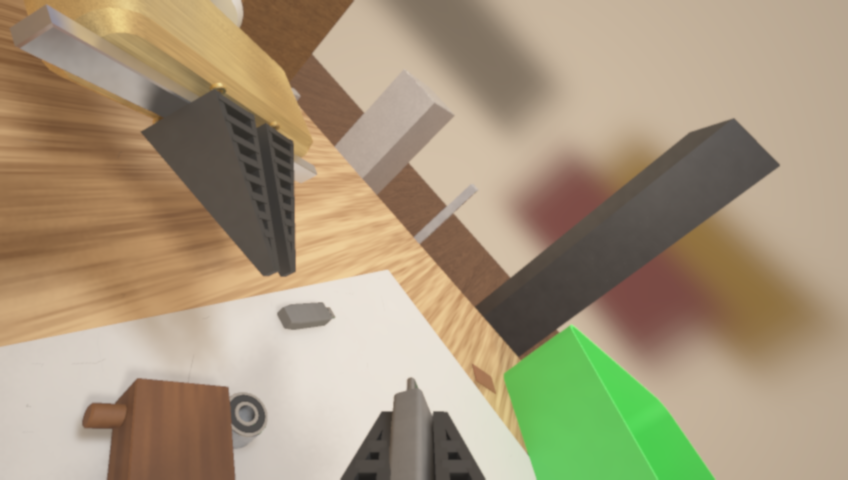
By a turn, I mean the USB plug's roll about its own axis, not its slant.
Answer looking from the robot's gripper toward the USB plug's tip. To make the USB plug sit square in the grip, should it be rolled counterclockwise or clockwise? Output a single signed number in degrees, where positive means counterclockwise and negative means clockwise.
-18
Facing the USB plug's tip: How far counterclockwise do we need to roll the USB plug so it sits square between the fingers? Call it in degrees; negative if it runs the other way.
18
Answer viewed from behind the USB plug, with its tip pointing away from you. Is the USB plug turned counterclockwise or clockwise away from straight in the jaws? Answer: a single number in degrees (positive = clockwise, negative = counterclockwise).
-18
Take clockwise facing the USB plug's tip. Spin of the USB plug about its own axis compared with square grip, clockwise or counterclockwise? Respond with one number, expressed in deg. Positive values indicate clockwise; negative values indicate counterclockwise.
18
